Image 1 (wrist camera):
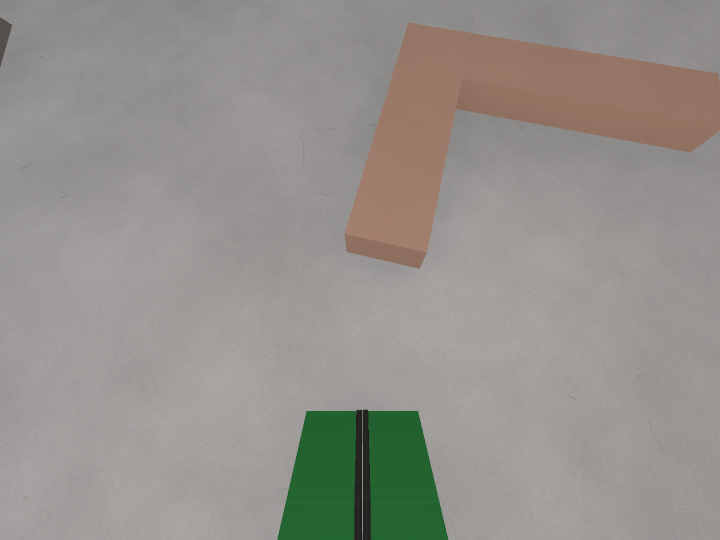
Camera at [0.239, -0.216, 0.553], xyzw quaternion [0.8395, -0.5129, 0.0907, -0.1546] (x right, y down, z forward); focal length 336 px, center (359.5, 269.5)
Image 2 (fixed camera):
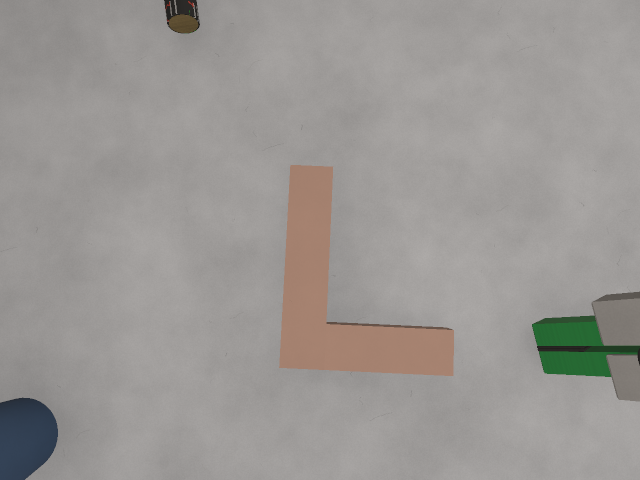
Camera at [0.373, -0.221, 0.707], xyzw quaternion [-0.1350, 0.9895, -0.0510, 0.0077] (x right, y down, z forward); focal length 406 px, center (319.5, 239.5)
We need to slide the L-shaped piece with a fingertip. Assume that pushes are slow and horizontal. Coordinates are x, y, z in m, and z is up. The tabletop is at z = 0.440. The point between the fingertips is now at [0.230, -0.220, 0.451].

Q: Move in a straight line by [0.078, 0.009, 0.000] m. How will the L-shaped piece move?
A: It slides along with almost no turn.

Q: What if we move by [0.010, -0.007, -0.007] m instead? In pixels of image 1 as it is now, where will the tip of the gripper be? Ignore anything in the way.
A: [397, 411]

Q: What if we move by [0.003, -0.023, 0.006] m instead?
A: [451, 472]

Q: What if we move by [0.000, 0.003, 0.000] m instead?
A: [352, 429]

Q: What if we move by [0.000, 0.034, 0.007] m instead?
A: [250, 373]
